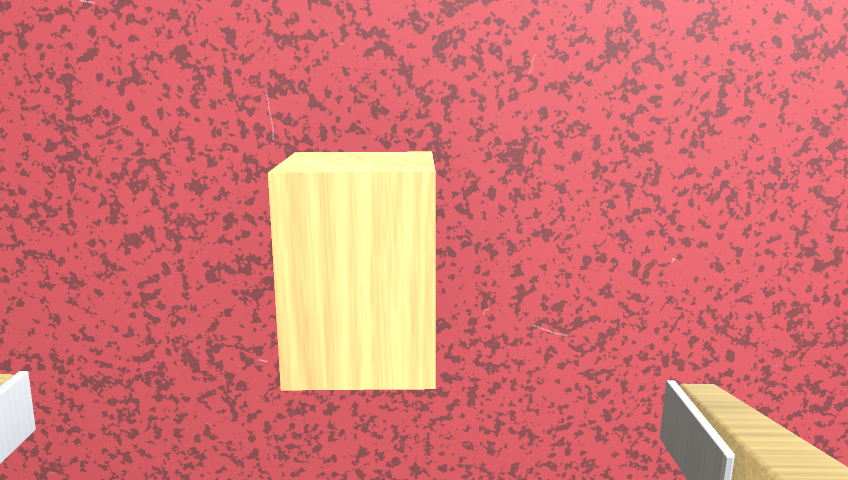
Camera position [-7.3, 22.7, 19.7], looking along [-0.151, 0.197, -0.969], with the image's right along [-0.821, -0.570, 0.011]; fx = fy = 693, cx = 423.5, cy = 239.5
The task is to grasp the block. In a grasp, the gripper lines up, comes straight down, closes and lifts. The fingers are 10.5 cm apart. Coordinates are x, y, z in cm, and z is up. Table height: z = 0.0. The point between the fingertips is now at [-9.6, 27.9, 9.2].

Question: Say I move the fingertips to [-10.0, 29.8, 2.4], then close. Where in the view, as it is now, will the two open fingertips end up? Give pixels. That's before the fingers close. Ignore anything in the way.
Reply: [149, 343] and [541, 349]

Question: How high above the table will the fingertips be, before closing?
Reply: 2.4 cm

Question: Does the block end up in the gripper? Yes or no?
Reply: Yes
